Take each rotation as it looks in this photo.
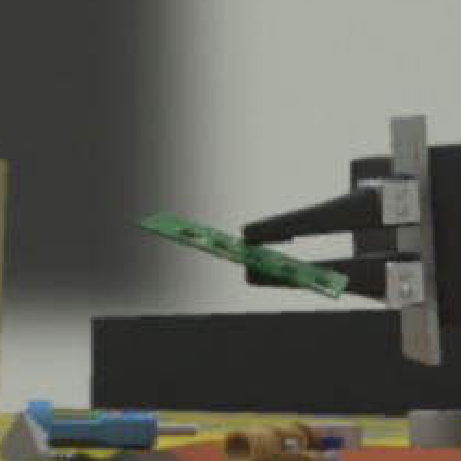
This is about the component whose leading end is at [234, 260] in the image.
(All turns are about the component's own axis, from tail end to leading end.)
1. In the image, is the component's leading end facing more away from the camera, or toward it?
toward
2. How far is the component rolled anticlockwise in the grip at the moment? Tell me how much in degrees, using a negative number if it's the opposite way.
-22
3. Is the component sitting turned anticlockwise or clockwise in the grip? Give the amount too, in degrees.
22° clockwise
